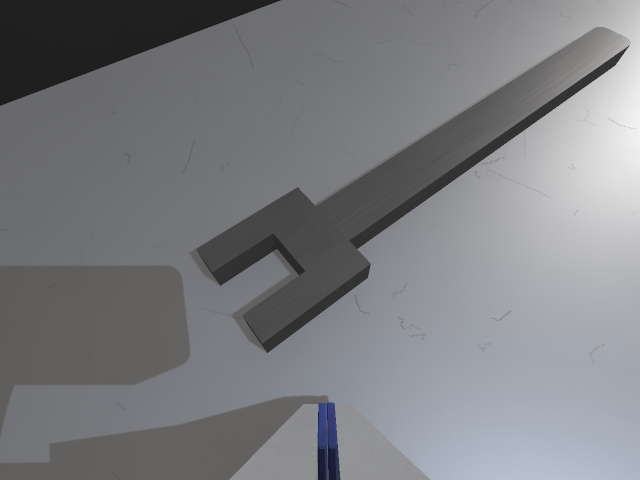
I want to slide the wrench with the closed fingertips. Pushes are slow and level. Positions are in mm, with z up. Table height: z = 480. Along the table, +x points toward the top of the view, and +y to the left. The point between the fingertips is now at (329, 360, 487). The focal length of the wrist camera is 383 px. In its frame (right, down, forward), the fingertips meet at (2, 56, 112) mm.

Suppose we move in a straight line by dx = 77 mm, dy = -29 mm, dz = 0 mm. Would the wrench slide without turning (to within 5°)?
Yes.

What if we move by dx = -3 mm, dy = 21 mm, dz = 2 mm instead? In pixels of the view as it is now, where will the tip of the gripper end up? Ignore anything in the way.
(252, 441)

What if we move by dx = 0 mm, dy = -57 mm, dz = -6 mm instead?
(514, 431)

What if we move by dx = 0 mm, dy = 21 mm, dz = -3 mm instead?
(256, 431)
